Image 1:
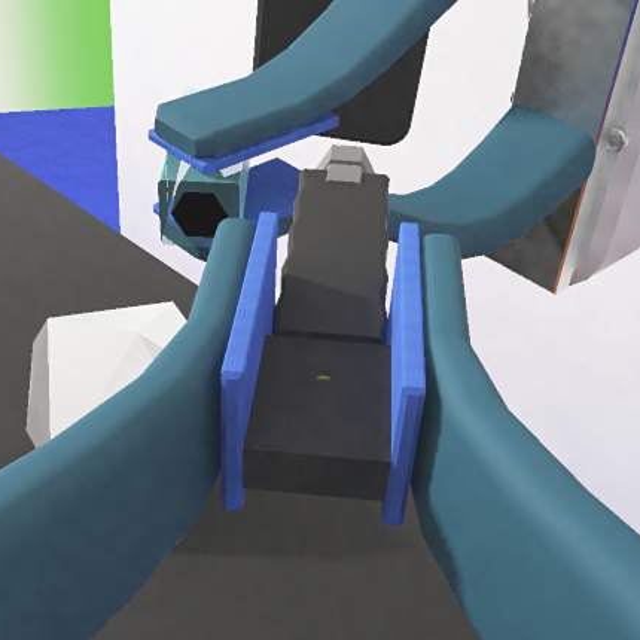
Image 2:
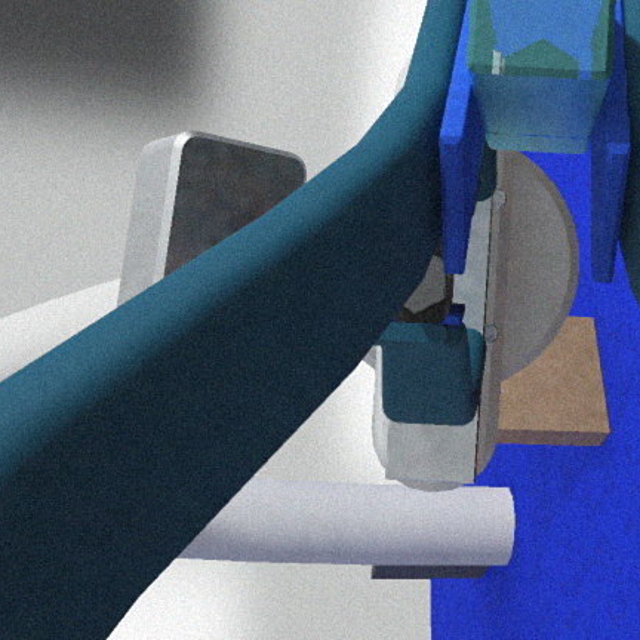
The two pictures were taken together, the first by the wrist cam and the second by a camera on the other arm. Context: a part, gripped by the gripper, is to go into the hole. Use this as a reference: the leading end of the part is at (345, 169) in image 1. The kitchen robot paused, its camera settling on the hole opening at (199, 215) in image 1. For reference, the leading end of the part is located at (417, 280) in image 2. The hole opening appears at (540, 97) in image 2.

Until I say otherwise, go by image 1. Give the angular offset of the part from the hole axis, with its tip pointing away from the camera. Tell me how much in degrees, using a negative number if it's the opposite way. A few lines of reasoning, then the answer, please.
If it were straight, the part would be seen about 27° from end-on
It's seen about 24° from end-on
Its back end leans 27 - 24 = 3° closer to the camera, so its tip points farther from the camera
Final answer: +3
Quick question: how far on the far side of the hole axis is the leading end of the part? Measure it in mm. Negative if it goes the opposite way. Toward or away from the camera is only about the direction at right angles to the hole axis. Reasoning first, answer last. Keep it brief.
Image 1: tip at (345, 169), hole at (199, 215)
Image 2: tip at (417, 280), hole at (540, 97)
Let g be the gap along the axis, d the offset away from image 1's camera, and s the offset to the right in image 1
s ≈ 18.4 mm
In image 1 it looks -9.2 mm out along the axis: 0.51 g + 0.85 d - 0.12 s = -9.2
In image 2 it looks -12.9 mm across the axis (right is positive): 1.0 d + 0.03 s = -12.9
Solving: g = 8.7 mm, d = -13.5 mm
Final answer: -13.5
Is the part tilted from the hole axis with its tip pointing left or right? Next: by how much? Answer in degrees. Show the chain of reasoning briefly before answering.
Tip at (345, 169)
50 mm back along its center line: (320, 424)
If it were straight, that would be at (355, 454)
The difference has a component of 39.9 px left
At about 12.16 px/mm, that's 39.9 / 12.16 = 3.3 mm
Its back end leans asin(3.3 / 50) = 4° that way, so its tip points right
Final answer: 4° right
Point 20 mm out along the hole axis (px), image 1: (183, 297)
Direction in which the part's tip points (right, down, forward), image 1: [0.10, -0.63, 0.77]
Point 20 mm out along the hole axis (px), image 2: (538, 134)
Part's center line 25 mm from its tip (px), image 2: (429, 274)
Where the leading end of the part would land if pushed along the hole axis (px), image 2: (406, 277)
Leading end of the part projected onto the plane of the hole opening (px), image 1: (344, 137)
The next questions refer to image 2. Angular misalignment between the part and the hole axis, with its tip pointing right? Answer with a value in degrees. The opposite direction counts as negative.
+3
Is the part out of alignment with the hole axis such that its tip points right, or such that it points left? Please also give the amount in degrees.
3° right
